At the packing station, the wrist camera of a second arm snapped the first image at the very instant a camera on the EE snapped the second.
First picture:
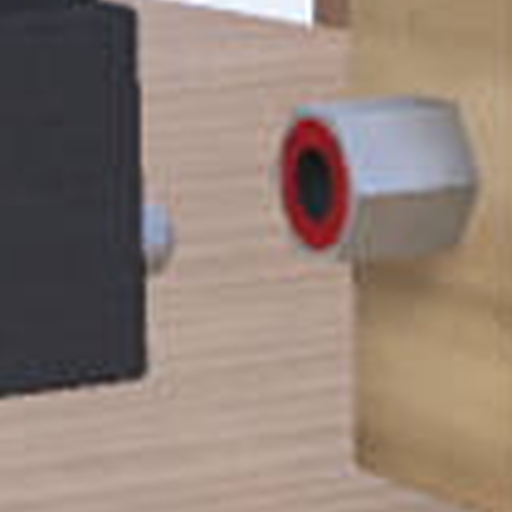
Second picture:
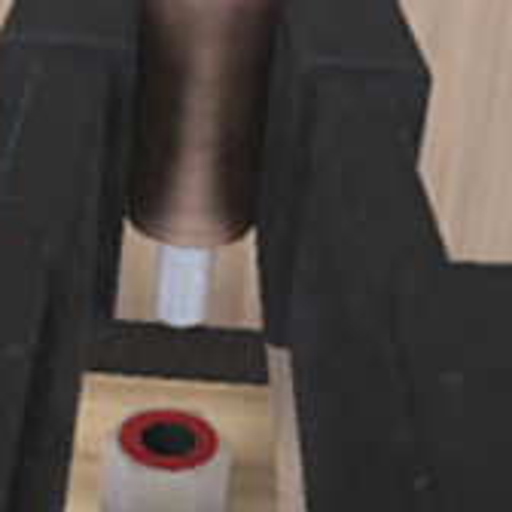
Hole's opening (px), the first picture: (313, 184)
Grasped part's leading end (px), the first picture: (160, 237)
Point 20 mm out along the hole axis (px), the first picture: (77, 209)
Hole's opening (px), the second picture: (168, 439)
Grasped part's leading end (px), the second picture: (180, 315)
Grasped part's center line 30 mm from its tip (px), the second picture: (208, 24)
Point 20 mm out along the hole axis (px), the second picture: (185, 270)
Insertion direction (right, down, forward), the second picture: [-0.08, 0.95, 0.29]
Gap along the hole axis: 13.2 mm
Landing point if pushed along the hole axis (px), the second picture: (169, 422)
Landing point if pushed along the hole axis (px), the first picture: (314, 220)
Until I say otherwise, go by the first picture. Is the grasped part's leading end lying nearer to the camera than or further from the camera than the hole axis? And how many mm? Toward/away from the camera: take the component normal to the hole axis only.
Further, 0.6 mm
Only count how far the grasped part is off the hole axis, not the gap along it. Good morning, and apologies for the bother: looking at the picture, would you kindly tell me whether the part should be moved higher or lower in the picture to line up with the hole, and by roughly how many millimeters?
Higher, by 2.7 mm
